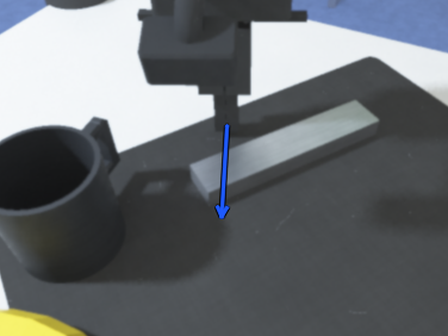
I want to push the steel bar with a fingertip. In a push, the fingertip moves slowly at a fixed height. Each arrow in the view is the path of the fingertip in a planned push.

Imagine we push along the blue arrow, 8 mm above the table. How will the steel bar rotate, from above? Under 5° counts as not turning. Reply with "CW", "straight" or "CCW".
CCW
